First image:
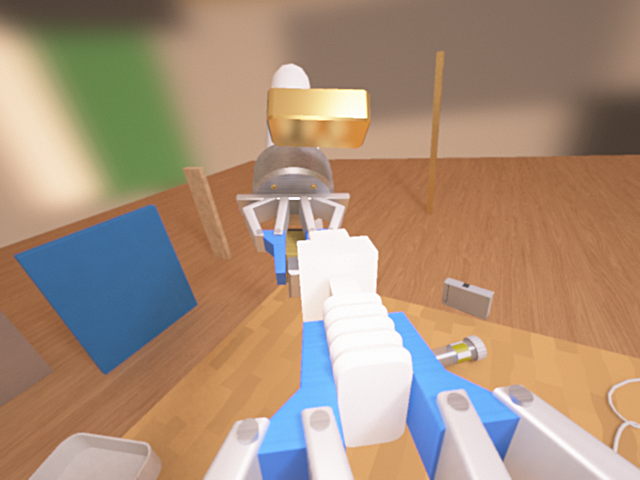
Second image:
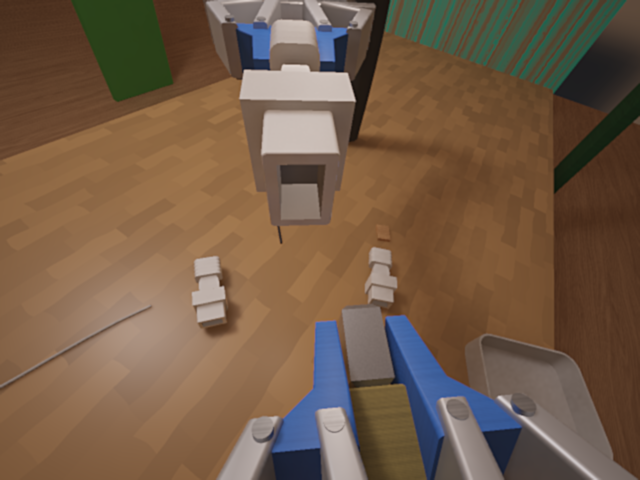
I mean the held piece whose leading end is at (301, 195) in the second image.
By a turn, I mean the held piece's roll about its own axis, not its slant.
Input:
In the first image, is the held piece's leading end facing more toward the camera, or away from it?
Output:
Away
